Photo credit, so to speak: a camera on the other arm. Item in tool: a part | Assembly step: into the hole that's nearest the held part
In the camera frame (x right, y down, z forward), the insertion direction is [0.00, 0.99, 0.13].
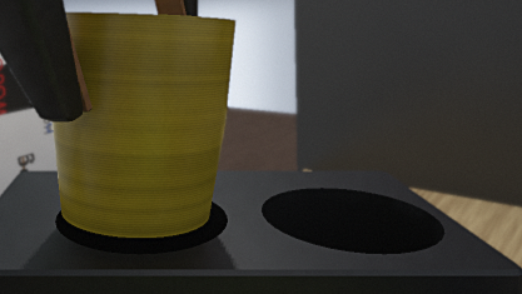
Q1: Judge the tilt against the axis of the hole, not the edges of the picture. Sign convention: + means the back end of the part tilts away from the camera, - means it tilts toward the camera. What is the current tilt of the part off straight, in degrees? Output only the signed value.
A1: +3
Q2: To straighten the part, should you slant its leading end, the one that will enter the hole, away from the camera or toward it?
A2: away
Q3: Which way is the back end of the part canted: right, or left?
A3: It's canted right.
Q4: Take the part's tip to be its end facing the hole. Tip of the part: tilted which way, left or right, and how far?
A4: 2° to the left
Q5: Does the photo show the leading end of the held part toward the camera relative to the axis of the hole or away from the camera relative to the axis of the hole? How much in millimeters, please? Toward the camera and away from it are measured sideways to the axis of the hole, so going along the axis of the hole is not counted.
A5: 2 mm toward
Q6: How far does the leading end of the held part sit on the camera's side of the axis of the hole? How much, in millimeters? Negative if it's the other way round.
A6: 2
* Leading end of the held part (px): [135, 210]
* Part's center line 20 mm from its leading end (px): [139, 101]
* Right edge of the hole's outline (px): [226, 215]
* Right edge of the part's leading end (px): [208, 212]
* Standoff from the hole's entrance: 2 mm
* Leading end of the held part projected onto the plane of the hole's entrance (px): [135, 220]
